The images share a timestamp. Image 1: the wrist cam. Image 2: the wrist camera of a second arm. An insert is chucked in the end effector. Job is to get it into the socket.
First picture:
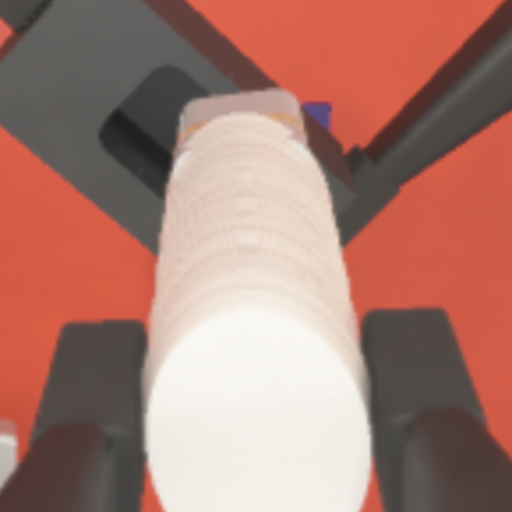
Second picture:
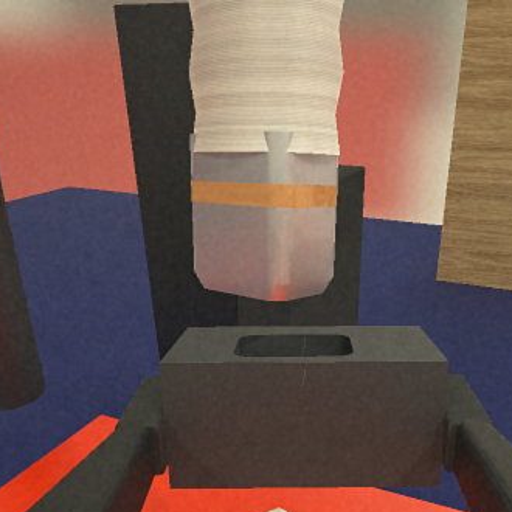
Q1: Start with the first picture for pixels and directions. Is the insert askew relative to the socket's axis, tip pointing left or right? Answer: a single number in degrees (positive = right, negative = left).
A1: 0.9
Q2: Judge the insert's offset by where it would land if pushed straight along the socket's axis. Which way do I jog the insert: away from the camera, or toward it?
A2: away
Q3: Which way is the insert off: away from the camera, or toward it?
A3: toward
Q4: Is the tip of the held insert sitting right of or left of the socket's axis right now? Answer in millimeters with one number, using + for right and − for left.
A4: 9.2
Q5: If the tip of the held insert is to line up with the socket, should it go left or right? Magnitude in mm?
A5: 9.2 mm left
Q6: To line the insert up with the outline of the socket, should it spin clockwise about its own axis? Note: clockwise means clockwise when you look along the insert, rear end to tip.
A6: No
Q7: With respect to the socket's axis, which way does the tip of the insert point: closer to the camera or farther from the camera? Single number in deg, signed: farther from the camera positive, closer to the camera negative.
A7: 1.8
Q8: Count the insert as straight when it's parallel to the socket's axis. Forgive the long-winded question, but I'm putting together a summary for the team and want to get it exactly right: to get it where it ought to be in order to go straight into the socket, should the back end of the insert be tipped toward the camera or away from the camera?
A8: Away
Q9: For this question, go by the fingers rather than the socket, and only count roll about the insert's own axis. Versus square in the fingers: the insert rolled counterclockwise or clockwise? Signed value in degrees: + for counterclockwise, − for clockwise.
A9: 4.9
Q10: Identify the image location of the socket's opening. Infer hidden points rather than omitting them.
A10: (186, 148)
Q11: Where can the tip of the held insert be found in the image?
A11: (247, 166)
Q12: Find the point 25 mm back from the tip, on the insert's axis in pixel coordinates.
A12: (249, 225)
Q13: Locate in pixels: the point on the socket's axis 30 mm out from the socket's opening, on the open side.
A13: (183, 218)
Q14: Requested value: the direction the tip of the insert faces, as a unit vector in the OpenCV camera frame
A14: [-0.01, -0.39, 0.92]
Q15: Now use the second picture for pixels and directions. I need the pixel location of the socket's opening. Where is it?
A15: (294, 344)
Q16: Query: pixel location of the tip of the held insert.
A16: (263, 289)
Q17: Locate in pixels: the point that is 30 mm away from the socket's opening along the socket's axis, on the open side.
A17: (292, 196)
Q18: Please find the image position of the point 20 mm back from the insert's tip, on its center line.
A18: (263, 179)
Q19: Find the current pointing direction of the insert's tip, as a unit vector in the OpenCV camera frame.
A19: [-0.03, 0.95, 0.31]
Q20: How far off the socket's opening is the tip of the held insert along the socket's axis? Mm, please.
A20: 13.0 mm
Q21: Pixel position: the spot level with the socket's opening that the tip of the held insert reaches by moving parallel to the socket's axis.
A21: (265, 354)
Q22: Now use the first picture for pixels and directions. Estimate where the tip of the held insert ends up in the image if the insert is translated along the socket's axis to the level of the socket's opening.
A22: (245, 139)
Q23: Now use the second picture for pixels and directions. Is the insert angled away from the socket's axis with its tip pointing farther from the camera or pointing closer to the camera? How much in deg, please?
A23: 0.7° farther
